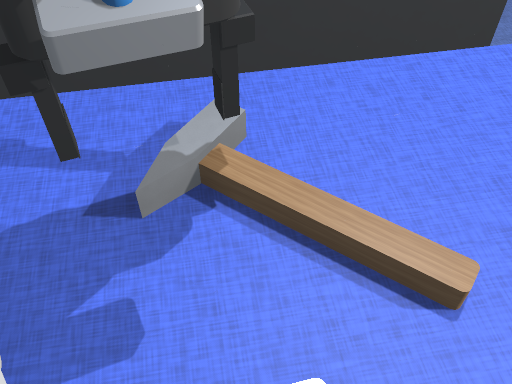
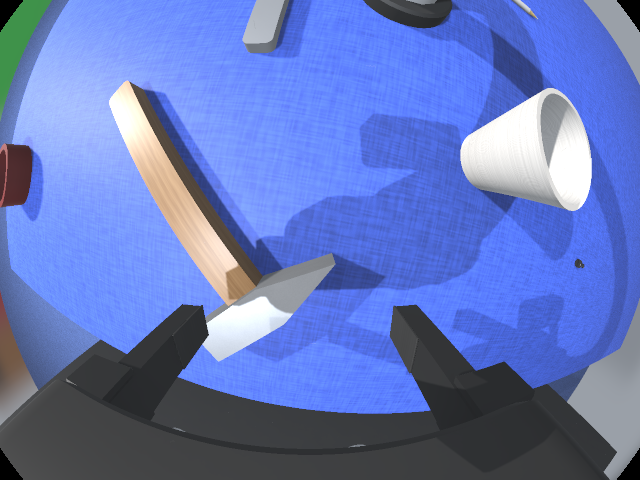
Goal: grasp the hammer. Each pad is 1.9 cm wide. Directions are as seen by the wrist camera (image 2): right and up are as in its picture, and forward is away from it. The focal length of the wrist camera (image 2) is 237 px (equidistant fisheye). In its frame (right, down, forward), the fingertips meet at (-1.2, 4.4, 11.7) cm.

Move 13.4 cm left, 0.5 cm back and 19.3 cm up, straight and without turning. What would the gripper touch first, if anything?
Nothing

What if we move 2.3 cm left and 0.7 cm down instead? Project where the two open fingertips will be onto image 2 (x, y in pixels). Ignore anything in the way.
(174, 326) and (349, 335)

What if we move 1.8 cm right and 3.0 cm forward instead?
(251, 307) and (403, 304)

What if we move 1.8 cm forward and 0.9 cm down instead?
(219, 324) and (382, 324)

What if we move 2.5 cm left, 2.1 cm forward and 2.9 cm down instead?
(192, 346) and (340, 354)

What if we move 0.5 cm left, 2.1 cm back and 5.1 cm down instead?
(197, 411) and (383, 418)

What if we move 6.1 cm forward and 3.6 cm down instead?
(243, 337) and (366, 337)

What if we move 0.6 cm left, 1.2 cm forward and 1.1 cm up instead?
(204, 295) and (376, 296)
